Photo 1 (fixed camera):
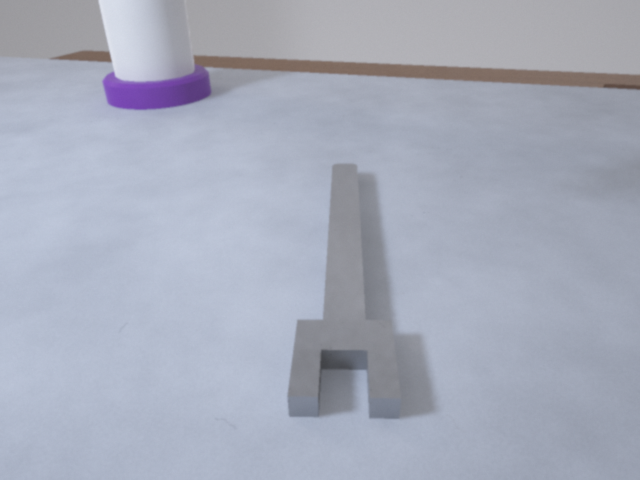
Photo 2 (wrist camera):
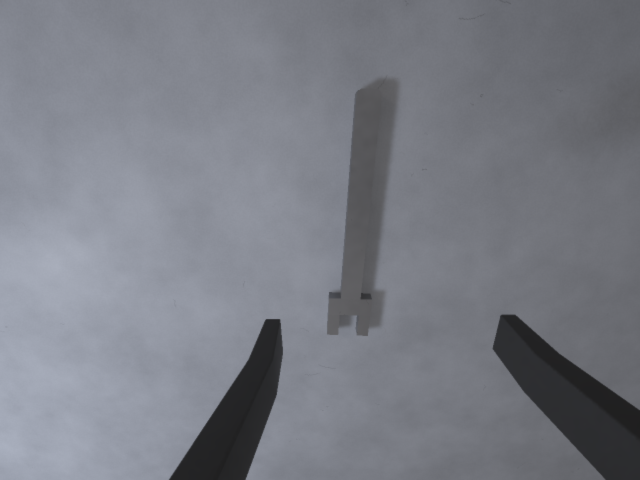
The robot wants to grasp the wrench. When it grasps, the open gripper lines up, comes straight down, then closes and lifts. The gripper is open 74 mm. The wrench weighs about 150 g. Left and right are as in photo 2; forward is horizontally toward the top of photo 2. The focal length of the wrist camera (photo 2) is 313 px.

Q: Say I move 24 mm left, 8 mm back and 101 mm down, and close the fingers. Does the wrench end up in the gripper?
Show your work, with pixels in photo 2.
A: Open fingertips: (262, 242) and (375, 240)
Their height above the table: 3 mm
Way in: clear.
The fingers overlap it by 5 mm from their tips.
Width at the pads: 13 mm
Once gripped, the pads press on it head-on.
Weight: about 150 g
Center of mass: (355, 240), 1 mm horizontally from the middle of where it's gripped
The pads can hold that.
Answer: Yes
